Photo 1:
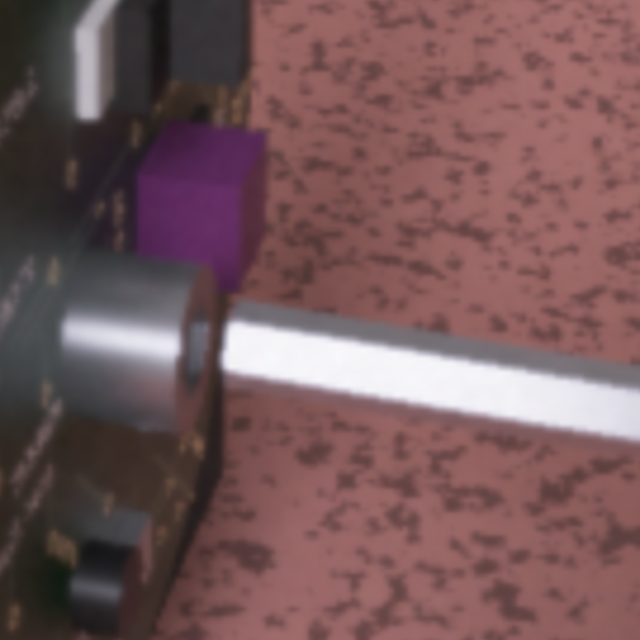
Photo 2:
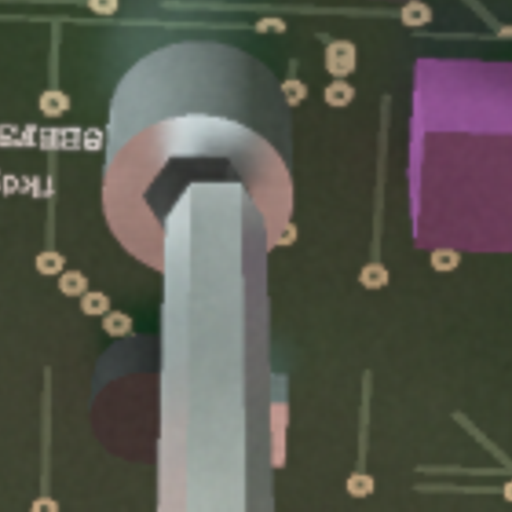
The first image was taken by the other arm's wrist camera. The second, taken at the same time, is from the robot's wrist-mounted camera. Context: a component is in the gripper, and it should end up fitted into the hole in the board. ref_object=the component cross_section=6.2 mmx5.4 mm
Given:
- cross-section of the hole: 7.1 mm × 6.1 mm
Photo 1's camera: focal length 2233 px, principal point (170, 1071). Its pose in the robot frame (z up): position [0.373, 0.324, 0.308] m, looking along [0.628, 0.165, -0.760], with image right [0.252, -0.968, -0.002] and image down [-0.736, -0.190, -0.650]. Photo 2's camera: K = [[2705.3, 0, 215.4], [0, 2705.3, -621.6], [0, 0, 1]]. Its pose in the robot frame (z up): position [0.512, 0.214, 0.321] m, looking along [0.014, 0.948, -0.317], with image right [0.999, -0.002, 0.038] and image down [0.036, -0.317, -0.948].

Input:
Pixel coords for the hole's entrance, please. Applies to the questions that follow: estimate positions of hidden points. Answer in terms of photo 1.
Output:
(195, 350)
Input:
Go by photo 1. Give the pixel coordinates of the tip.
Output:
(229, 343)
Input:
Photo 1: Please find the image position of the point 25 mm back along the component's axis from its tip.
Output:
(567, 400)
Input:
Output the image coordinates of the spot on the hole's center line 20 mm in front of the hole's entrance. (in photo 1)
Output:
(465, 391)
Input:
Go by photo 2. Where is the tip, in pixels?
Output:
(215, 215)
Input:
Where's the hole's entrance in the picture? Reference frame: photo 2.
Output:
(197, 197)
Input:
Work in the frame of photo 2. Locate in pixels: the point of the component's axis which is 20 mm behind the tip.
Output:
(215, 445)
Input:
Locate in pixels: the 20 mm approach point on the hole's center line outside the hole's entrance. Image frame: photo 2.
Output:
(190, 412)
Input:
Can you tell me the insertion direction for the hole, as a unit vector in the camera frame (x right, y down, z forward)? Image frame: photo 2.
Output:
[0.01, -0.32, 0.95]
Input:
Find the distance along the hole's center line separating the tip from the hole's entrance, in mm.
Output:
2.2 mm
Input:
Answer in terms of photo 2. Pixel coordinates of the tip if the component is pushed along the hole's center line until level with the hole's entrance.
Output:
(216, 194)
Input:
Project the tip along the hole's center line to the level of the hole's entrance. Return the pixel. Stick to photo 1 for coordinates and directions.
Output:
(200, 338)
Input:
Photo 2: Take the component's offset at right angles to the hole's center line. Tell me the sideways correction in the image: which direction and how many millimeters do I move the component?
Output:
Left, 1.2 mm
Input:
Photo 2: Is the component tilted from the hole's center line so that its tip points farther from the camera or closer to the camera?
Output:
closer
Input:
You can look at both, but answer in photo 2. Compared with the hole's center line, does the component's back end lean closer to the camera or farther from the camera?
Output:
farther
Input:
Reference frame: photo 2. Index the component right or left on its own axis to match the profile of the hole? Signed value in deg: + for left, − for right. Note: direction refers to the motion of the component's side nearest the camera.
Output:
-2
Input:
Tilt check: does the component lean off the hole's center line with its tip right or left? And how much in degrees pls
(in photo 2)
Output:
left, 1 deg
